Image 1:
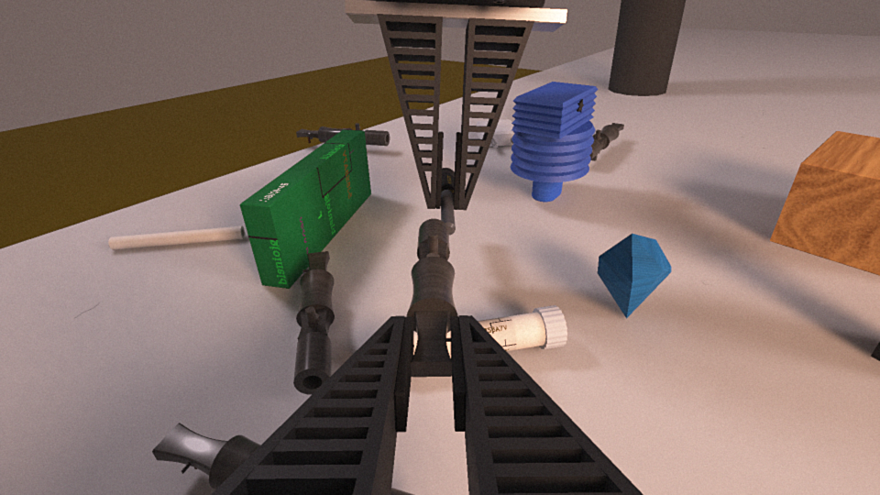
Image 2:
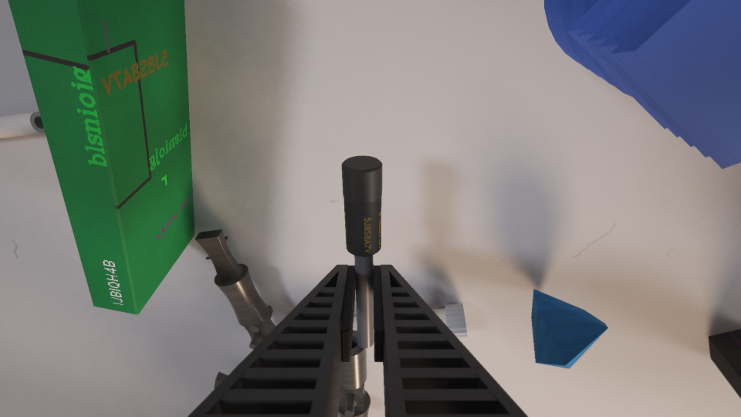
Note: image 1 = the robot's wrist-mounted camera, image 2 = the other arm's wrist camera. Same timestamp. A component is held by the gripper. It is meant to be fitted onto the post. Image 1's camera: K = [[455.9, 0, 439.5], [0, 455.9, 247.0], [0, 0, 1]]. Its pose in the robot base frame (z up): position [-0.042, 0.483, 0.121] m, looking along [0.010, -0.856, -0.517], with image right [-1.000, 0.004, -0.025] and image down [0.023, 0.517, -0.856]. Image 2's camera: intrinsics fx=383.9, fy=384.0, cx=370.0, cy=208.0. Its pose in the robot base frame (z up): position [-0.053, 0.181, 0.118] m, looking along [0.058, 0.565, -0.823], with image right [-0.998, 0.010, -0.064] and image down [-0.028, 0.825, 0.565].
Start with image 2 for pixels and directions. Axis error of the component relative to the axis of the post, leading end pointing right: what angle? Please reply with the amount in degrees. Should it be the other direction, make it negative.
0

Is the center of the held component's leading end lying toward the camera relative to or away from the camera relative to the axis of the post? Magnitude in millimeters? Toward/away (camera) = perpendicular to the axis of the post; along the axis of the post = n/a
1.6 mm away

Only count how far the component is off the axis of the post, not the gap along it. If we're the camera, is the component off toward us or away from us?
away from us

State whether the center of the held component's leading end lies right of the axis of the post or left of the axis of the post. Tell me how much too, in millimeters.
6.3 mm left

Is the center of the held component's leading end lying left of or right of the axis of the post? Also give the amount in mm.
6.3 mm left

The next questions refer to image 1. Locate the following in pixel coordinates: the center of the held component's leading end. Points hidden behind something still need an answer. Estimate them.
(433, 232)

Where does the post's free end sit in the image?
(448, 230)

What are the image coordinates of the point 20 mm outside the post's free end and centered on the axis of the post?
(449, 250)

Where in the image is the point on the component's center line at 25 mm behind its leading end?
(433, 258)

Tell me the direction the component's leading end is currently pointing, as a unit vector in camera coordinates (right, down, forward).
[-0.01, -0.44, 0.90]

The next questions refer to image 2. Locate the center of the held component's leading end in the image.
(349, 342)

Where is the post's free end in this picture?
(365, 344)

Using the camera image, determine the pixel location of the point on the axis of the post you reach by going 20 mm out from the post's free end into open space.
(366, 377)

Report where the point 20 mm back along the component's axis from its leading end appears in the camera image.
(351, 375)

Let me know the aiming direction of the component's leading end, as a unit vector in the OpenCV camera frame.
[-0.01, -0.87, -0.49]

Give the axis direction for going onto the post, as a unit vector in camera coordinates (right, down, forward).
[-0.01, -0.87, -0.49]

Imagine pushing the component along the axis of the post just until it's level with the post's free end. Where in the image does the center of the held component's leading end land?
(349, 341)

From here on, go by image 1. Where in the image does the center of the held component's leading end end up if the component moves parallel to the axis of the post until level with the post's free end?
(433, 232)
